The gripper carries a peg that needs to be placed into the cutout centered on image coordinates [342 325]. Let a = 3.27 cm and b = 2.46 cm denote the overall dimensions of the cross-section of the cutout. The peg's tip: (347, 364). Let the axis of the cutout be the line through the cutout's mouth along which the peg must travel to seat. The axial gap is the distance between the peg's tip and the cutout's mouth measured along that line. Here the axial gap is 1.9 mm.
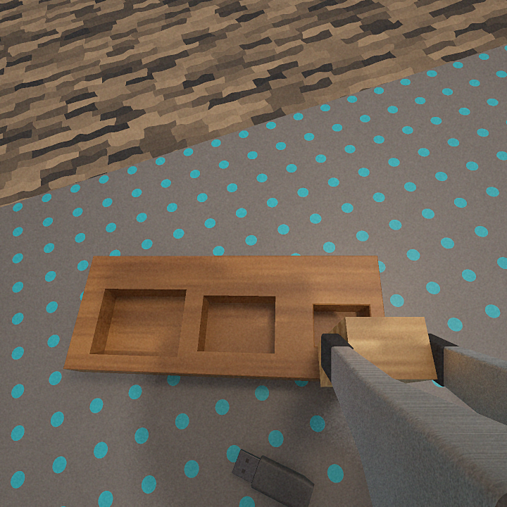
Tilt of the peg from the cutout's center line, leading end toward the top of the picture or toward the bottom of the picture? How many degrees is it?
0.4° up

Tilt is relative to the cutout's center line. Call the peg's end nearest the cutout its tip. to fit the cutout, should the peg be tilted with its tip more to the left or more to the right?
right

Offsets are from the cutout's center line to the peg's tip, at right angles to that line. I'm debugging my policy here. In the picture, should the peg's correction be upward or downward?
Upward

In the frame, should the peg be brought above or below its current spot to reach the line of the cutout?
Above

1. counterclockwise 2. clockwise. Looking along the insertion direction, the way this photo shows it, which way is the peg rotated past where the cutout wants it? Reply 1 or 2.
1

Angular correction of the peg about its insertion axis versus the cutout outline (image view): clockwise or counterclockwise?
clockwise
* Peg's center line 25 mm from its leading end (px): (360, 358)
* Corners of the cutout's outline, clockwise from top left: (313, 304), (369, 305), (373, 347), (314, 346)
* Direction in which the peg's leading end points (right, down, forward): [0.00, 0.41, 0.91]
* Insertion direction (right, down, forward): [0.10, 0.42, 0.90]
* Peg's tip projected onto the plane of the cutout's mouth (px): (346, 364)
